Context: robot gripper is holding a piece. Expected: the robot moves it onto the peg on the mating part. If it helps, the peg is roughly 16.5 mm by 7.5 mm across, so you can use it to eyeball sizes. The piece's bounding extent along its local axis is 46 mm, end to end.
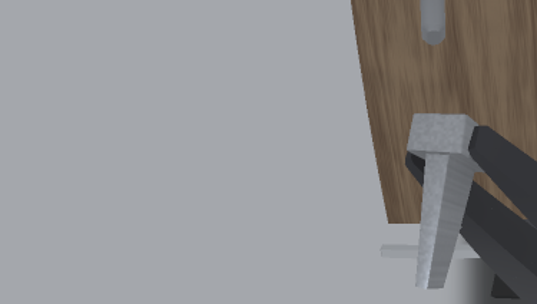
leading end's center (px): [457, 127]
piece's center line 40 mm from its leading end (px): [433, 267]
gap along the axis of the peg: 28.6 mm
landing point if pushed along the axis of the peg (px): [453, 33]
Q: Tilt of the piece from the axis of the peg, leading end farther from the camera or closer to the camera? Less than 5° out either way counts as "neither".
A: farther
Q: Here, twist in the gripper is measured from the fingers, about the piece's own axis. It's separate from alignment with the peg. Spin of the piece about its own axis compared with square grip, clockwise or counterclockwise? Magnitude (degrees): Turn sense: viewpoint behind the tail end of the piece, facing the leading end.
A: clockwise, 10°
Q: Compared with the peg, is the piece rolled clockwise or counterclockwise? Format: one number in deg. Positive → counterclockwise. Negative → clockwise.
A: 27
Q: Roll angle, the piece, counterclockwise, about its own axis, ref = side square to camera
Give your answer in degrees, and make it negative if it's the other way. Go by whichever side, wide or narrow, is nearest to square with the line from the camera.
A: 26
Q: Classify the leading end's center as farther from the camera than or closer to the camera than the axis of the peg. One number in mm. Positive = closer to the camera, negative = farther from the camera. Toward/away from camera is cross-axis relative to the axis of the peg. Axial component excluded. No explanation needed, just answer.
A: 3.5
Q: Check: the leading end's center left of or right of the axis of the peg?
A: right
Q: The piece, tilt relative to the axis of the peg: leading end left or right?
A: right
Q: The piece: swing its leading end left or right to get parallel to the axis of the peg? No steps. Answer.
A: left
